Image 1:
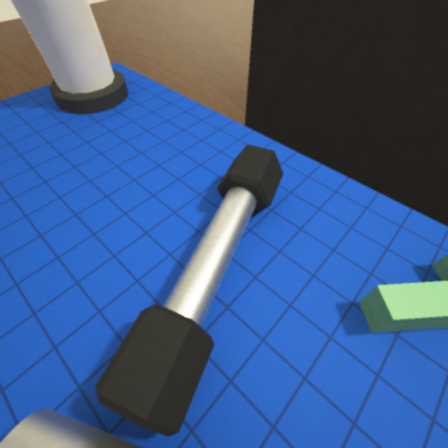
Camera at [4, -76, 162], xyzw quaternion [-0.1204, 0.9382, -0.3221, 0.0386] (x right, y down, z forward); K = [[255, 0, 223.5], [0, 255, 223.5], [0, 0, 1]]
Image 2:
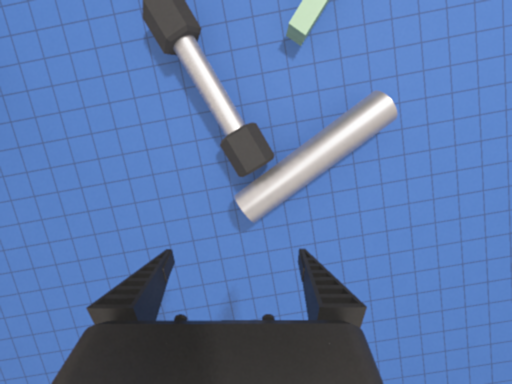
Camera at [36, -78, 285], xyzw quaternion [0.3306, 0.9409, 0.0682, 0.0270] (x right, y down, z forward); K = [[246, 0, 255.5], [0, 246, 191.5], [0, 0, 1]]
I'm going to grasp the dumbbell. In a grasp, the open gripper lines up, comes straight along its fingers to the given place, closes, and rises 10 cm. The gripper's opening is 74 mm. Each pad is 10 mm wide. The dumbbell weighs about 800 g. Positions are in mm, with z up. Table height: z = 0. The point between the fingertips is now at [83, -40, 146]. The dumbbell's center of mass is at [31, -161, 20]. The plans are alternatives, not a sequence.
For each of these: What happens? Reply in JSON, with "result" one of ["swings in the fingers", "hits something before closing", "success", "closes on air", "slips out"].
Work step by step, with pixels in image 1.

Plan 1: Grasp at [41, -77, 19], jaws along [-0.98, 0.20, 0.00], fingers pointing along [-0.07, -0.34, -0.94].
Open fingertips: [85, 355] and [215, 438]
Their height above the table: 19 mm
Way in: clear.
The fingers overlap it by 21 mm from their tips.
Width at the pads: 45 mm
Once gripped, the pads press on it about 5° from head-on.
Weight: about 800 g
Center of mass: [215, 249]
That's more twist than the pads can resist.
Answer: {"result": "swings in the fingers"}

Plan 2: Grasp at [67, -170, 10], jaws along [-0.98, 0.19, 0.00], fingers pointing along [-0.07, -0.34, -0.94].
Open fingertips: [130, 218] and [216, 254]
Their height above the table: 10 mm
Way in: a finger hits the dumbbell at [207, 254].
Answer: {"result": "hits something before closing"}
